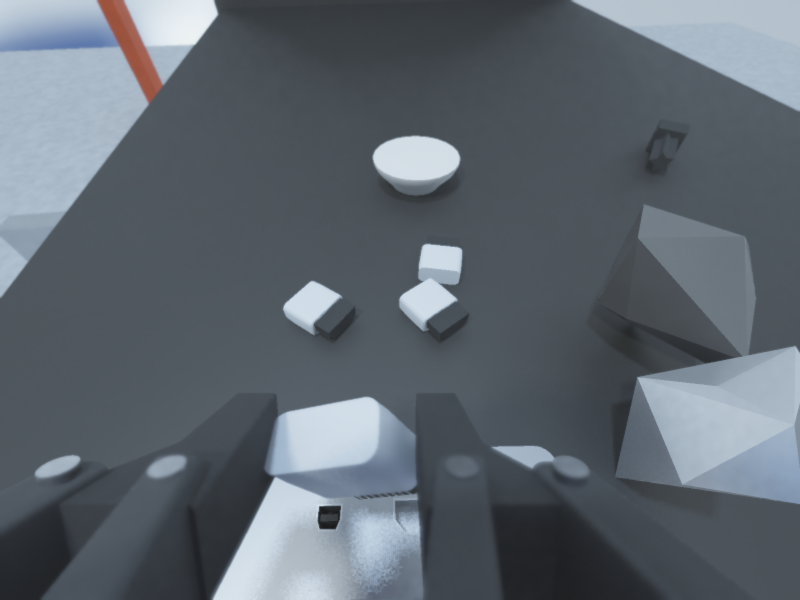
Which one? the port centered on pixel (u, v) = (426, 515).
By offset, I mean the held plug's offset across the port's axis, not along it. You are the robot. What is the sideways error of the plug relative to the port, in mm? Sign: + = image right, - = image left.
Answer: -12.9 mm
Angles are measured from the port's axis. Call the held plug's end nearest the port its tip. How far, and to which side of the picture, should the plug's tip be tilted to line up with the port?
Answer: 23° to the left
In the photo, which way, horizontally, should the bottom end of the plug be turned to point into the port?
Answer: Left
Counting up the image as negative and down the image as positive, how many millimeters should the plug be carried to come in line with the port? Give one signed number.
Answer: +0.8 mm
